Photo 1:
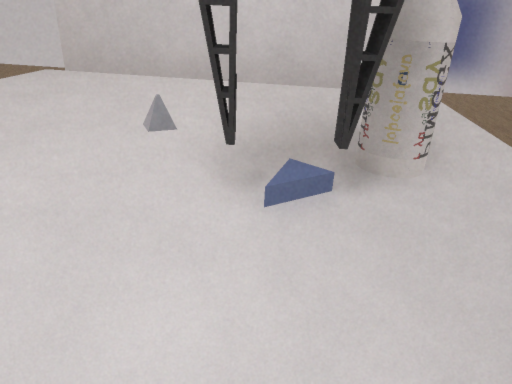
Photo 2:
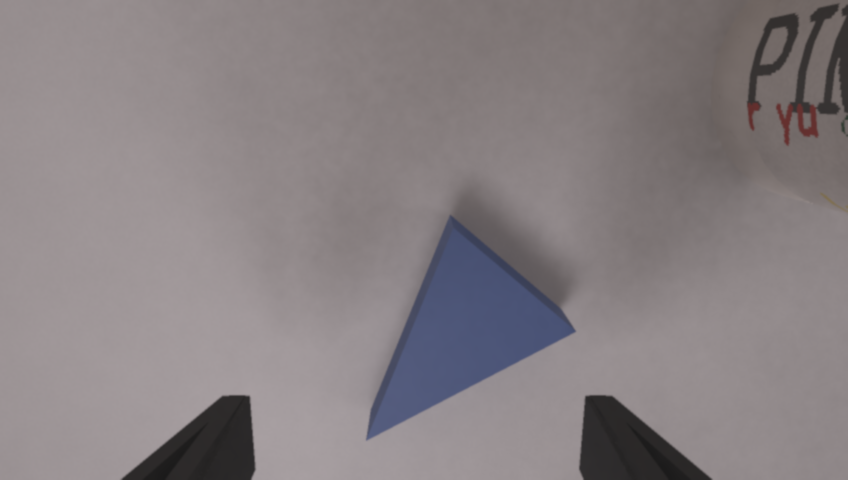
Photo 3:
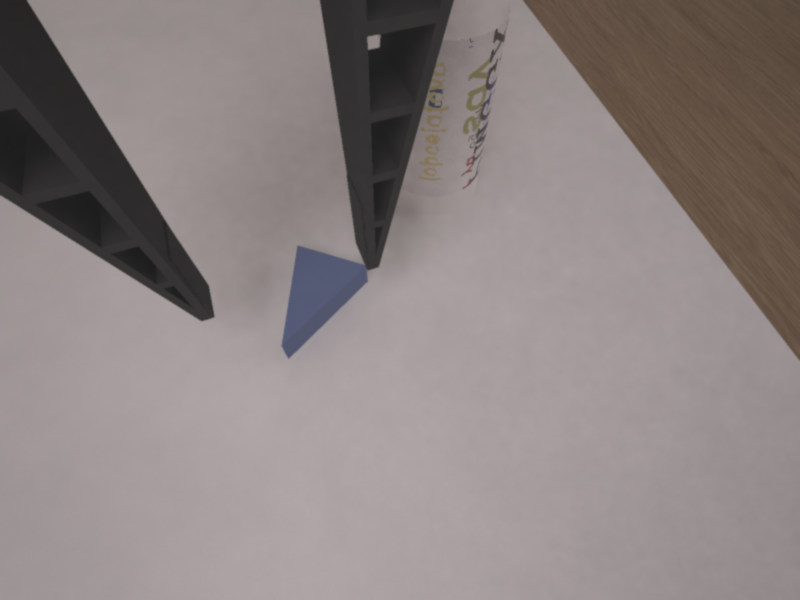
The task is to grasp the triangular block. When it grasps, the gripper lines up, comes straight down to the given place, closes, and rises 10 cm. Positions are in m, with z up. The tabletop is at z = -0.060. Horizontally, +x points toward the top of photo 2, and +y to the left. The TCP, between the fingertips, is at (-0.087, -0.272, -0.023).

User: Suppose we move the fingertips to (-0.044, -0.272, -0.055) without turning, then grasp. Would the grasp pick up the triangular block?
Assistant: No

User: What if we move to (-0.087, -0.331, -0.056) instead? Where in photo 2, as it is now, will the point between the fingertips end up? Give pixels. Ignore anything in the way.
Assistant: (657, 355)

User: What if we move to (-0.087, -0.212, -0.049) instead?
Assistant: (163, 370)
